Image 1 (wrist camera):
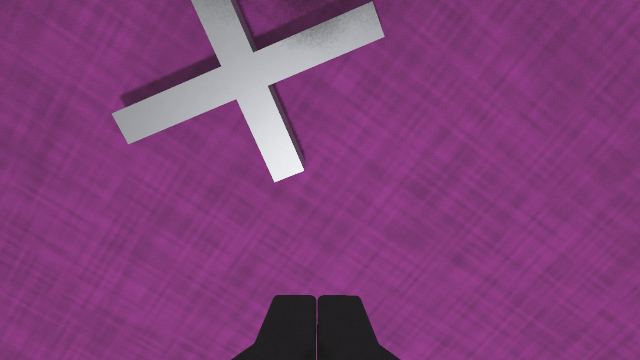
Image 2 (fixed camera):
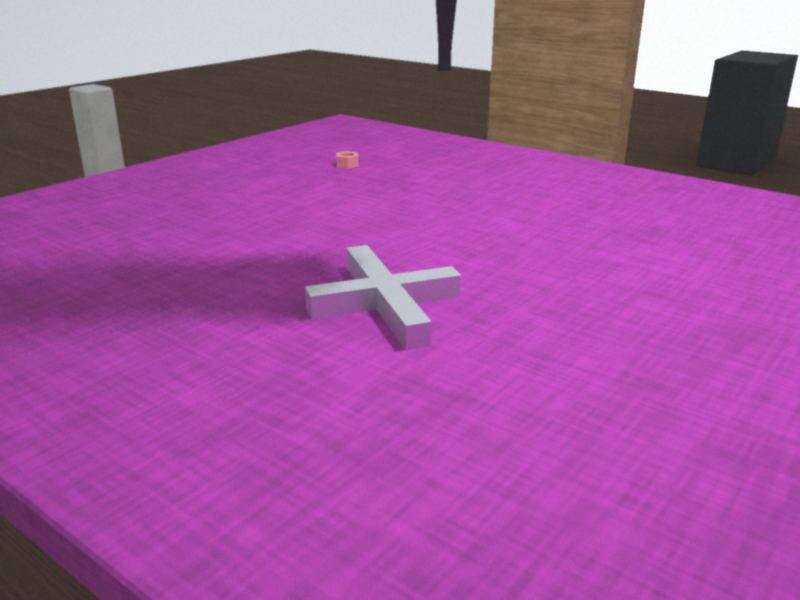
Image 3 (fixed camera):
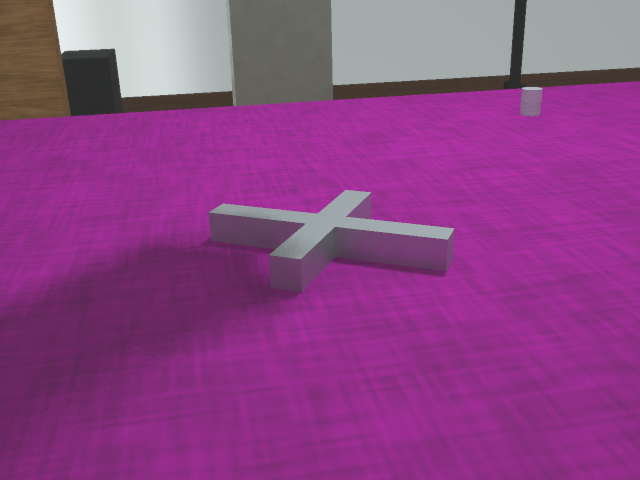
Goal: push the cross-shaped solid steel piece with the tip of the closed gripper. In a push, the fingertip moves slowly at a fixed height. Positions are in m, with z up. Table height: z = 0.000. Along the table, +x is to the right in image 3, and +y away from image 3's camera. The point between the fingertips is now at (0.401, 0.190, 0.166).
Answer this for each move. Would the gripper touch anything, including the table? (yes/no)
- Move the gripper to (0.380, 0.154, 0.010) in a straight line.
yes
